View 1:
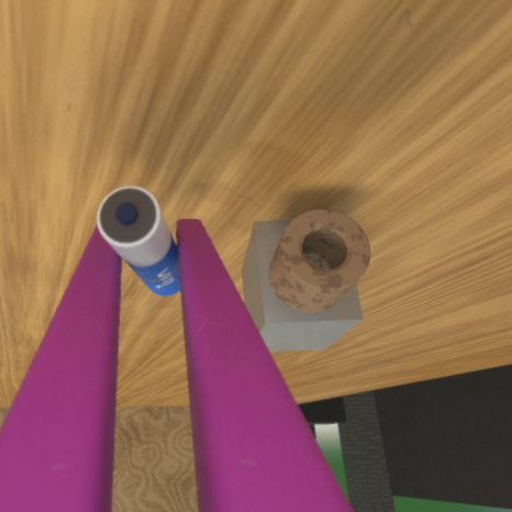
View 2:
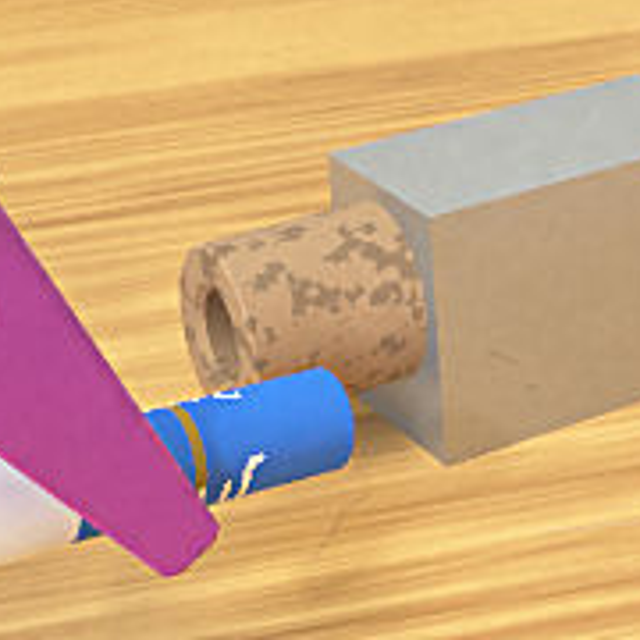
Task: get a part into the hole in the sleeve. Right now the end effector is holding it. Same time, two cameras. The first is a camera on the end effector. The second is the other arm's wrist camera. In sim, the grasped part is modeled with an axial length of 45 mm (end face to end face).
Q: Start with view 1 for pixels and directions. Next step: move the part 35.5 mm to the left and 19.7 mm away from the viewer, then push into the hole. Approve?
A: No. That move goes the wrong way. Swing the part's tail end 3.2° to the right and 7.1° away from the viewer, pivoting on its tip. Shift the part 35.5 mm to the right and 19.7 mm away from the viewer. Then slide it straight in.
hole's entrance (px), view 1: (325, 247)
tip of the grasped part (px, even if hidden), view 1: (165, 275)
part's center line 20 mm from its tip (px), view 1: (152, 253)
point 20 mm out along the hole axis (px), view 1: (347, 213)
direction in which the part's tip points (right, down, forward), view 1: [0.17, 0.27, 0.95]
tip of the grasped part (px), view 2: (330, 418)
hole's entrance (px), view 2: (216, 337)
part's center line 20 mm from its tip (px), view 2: (154, 464)
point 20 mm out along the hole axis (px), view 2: (51, 385)
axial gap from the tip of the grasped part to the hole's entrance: 4.1 mm
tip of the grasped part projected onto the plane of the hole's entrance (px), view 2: (365, 406)
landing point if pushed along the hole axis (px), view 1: (166, 280)
